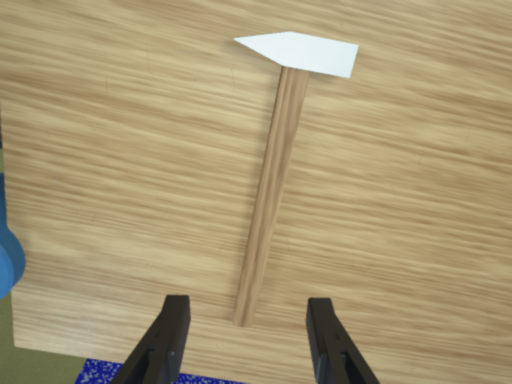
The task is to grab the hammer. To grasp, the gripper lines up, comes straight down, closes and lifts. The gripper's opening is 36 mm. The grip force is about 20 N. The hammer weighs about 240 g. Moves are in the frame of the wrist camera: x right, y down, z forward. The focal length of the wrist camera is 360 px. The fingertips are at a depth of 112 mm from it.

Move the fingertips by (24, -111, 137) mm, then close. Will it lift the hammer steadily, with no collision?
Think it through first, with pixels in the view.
Open fingertips: (261, 83) and (313, 84)
Their height above the table: 11 mm
Way in: clear.
The fingers overlap it by 5 mm from their tips.
Width at the pads: 19 mm
Once gripped, the pads press on it about 5° from head-on.
Weight: about 240 g
Center of mass: (296, 82), 2 mm horizontally from the middle of where it's gripped
The pads can hold that.
Answer: Yes.

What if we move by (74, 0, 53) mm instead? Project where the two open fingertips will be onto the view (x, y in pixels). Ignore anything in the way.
(373, 270) and (451, 272)

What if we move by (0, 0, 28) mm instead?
(203, 284) and (296, 286)

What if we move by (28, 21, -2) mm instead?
(281, 379) and (398, 381)
